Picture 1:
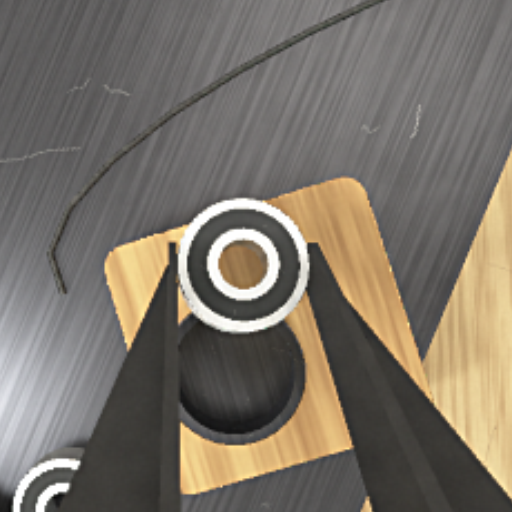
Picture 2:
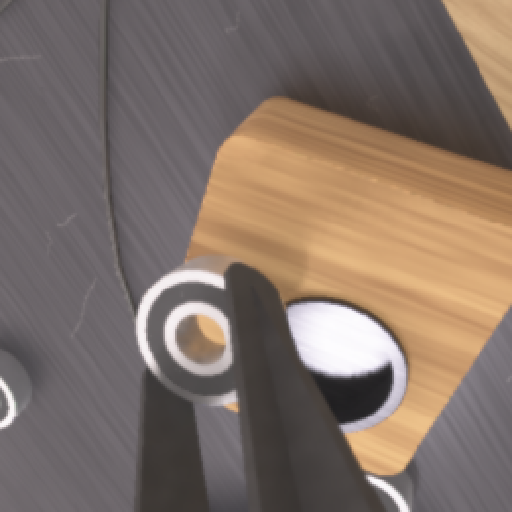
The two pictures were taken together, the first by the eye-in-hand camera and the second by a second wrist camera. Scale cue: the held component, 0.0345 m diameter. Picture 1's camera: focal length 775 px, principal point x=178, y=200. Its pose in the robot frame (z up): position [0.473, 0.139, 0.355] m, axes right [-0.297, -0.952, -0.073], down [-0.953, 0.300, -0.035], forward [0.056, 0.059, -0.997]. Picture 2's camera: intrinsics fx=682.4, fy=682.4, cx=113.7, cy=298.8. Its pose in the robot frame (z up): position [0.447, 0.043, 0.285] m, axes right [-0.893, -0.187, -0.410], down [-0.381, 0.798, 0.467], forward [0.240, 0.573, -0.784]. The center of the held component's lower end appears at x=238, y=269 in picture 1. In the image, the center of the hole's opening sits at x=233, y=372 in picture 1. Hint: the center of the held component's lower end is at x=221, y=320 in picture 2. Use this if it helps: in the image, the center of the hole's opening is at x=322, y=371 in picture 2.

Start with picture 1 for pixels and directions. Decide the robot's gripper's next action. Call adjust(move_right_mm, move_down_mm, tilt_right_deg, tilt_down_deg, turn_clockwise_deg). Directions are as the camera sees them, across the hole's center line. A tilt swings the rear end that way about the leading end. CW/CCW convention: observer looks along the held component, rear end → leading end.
adjust(-1.6, 30.3, -5, 9, 0)
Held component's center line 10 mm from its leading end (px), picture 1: x=242, y=265
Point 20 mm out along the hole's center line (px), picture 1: x=233, y=386
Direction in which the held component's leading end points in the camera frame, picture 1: [-0.01, 0.19, 0.98]
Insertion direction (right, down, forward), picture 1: [0.07, 0.04, 1.00]
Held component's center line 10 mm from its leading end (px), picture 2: x=206, y=334
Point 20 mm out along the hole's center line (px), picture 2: x=308, y=416
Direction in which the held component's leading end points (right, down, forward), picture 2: [0.49, -0.31, 0.81]
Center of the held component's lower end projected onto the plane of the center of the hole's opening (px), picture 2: x=233, y=298
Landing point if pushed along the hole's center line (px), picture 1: x=238, y=267
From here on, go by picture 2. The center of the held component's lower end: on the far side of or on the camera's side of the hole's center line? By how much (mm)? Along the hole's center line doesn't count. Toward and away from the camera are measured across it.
Camera's side, 10 mm
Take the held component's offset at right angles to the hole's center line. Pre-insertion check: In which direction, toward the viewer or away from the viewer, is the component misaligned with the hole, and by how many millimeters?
Toward the viewer, 10 mm
